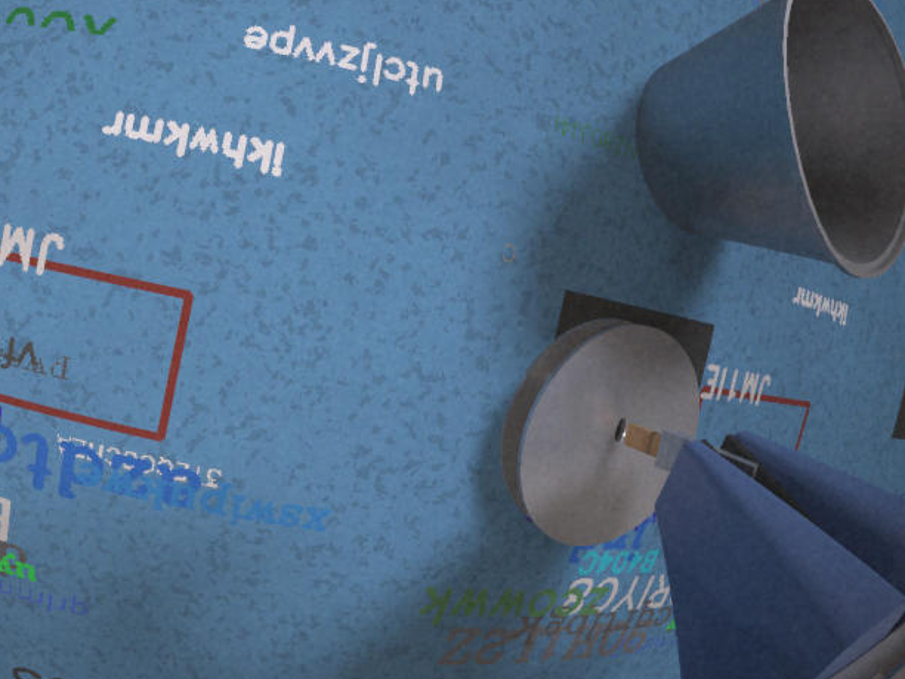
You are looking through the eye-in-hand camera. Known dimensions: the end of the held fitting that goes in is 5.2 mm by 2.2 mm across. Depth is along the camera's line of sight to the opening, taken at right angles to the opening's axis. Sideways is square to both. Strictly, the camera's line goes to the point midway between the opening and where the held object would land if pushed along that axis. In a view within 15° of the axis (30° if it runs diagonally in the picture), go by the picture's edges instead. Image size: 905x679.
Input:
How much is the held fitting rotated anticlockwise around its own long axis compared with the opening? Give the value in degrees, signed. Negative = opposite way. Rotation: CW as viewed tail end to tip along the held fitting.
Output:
6
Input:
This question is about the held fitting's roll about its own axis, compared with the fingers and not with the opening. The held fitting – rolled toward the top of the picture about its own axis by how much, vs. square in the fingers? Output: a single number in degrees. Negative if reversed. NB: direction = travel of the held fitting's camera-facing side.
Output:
0
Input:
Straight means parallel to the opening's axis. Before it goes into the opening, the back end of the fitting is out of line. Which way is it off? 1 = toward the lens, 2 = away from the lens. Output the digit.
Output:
2
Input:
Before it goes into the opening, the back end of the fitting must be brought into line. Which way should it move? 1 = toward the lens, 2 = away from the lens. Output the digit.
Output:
1
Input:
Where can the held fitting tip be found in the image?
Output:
(627, 434)
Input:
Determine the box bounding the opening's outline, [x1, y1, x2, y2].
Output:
[615, 418, 626, 442]
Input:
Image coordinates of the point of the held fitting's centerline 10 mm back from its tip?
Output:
(664, 447)
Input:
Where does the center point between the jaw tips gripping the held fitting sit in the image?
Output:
(700, 467)
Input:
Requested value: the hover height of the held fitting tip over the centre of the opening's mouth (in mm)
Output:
3 mm
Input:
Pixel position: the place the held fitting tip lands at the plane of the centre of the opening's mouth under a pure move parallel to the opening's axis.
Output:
(620, 430)
